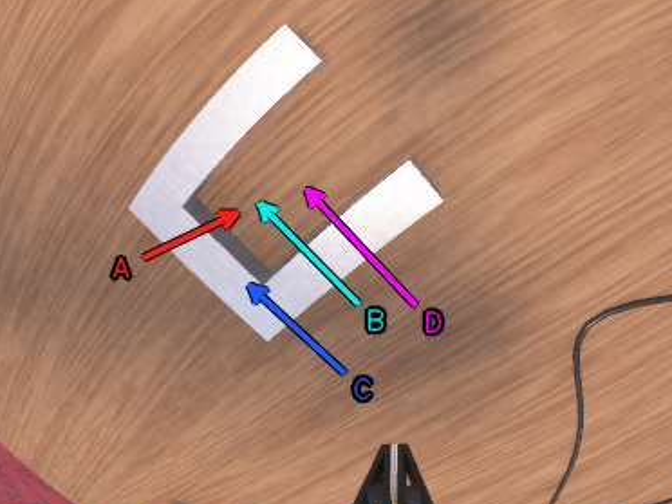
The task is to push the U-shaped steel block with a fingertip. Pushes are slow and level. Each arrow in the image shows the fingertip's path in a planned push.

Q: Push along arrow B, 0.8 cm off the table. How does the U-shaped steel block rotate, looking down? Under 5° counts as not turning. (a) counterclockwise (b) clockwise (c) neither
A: c
